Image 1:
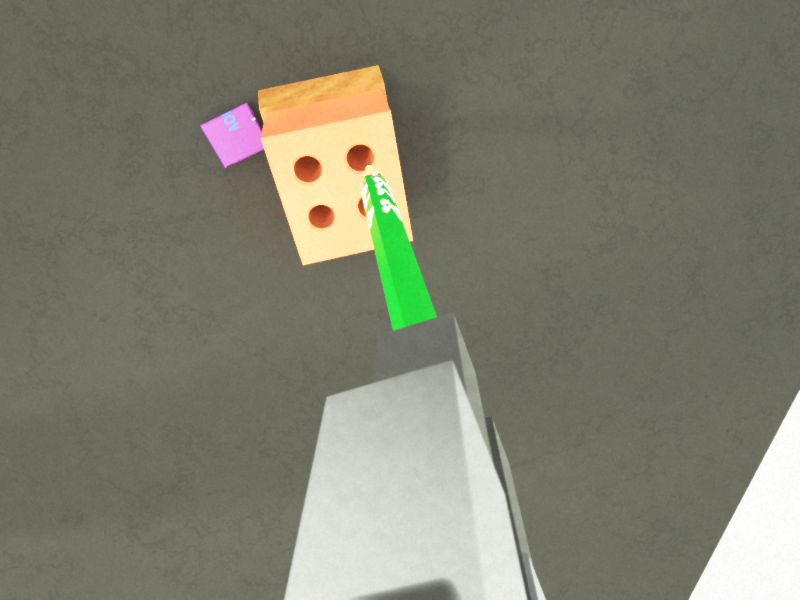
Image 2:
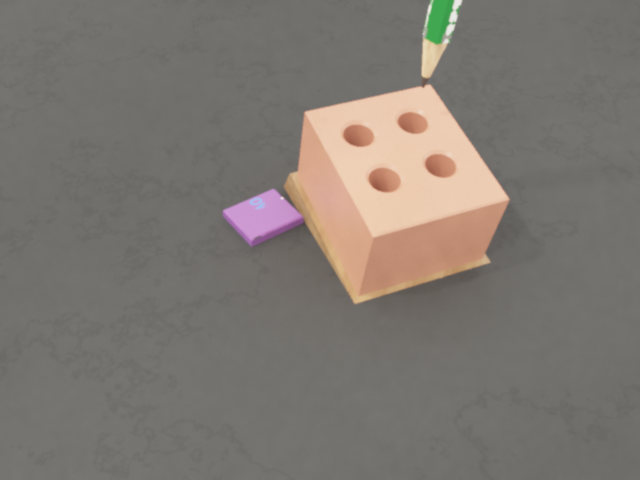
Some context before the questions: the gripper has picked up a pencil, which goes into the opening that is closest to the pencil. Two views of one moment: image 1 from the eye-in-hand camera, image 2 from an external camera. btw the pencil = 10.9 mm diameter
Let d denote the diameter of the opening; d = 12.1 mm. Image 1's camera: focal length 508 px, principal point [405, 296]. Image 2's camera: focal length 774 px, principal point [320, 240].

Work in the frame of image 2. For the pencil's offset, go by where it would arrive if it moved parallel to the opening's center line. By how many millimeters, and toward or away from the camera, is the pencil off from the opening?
4 mm away from the camera.
